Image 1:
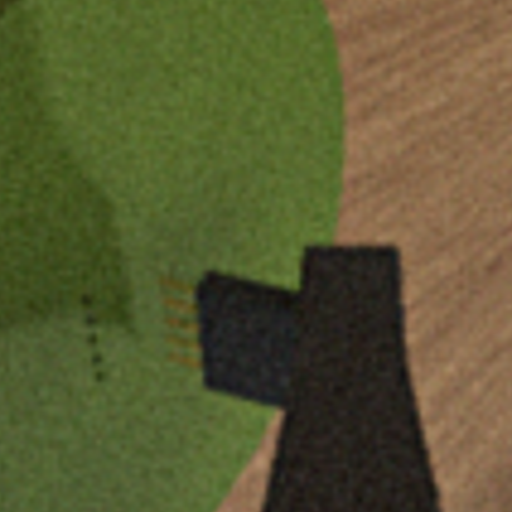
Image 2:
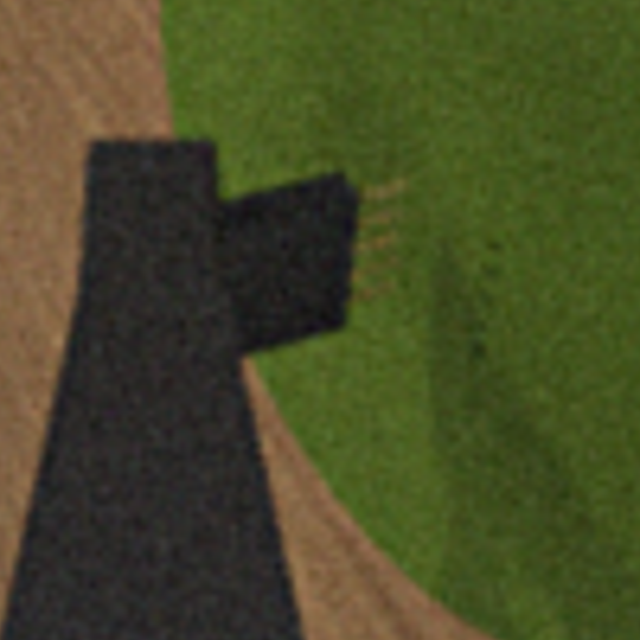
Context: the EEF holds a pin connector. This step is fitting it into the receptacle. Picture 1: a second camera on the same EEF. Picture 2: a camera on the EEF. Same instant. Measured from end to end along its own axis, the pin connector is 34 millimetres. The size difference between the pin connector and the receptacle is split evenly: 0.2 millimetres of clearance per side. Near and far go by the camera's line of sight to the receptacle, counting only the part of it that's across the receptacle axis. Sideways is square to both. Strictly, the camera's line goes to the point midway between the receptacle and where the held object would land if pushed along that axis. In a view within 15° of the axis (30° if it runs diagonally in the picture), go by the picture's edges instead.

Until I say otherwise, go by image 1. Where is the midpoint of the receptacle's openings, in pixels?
x=94, y=338
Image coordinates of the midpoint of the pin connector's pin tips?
x=165, y=319
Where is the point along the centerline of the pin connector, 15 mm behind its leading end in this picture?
x=263, y=345
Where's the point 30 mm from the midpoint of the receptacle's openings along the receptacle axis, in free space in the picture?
x=285, y=420
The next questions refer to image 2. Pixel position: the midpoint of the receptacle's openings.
x=486, y=300
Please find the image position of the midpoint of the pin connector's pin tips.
x=398, y=237
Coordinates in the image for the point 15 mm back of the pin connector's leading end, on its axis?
x=267, y=272
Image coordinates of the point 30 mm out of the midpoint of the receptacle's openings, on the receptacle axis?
x=236, y=410
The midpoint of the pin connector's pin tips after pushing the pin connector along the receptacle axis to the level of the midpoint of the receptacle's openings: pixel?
x=426, y=225
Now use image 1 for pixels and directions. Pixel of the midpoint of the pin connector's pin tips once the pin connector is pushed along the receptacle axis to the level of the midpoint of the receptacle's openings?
x=144, y=311
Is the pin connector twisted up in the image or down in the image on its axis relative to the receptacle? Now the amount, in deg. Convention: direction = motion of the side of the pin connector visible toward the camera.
Up, 1 deg
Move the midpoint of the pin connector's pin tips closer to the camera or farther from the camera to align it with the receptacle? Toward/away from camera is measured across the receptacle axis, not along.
Closer
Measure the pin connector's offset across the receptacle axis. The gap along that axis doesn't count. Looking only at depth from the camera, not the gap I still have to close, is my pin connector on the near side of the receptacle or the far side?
It's on the far side.
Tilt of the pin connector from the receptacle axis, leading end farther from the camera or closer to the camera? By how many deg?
Closer, 6 deg
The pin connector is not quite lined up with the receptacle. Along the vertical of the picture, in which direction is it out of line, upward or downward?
Upward
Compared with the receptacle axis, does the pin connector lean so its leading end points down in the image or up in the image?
Down
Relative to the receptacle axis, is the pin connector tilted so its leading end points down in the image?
Yes
